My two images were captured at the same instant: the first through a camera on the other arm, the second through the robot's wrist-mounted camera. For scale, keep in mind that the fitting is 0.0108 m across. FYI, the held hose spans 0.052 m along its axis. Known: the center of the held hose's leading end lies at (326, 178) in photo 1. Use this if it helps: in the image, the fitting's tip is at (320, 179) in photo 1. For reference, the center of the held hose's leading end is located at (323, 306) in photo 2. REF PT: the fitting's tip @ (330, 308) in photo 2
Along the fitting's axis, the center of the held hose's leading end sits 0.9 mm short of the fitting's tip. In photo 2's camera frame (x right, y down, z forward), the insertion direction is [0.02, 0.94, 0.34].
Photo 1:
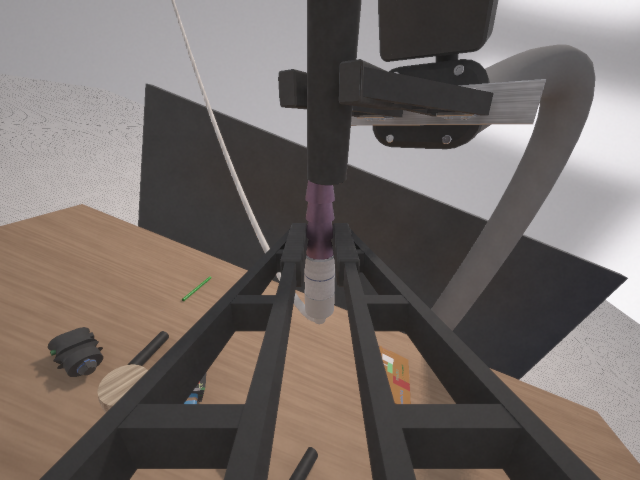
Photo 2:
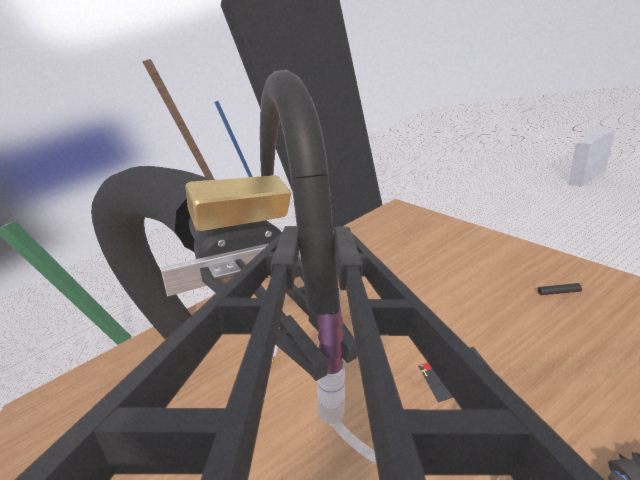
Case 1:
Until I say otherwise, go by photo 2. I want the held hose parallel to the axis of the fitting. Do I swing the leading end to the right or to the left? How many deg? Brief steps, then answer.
Leading end at (323, 306)
50 mm back along its center line: (310, 181)
If it were straight, that would be at (321, 181)
The difference has a component of 11.7 px to the left
At about 2.84 px/mm, that's 11.7 / 2.84 = 4.1 mm
Its back end leans asin(4.1 / 50) = 5° that way, so its leading end points to the right
Final answer: 5 degrees left
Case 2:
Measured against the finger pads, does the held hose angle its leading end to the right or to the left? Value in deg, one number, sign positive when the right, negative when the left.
7
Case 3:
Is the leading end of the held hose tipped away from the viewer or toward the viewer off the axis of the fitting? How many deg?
4 degrees toward
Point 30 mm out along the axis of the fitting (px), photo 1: (320, 79)
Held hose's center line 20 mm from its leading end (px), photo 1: (329, 114)
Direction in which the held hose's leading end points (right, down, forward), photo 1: [-0.03, 0.84, 0.54]
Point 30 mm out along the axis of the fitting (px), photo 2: (329, 239)
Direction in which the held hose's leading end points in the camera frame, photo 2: [0.10, 0.96, 0.26]
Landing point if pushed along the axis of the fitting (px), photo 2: (323, 308)
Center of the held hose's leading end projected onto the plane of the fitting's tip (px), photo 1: (326, 181)
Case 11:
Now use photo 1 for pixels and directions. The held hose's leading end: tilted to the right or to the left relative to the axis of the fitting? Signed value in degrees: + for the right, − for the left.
-1
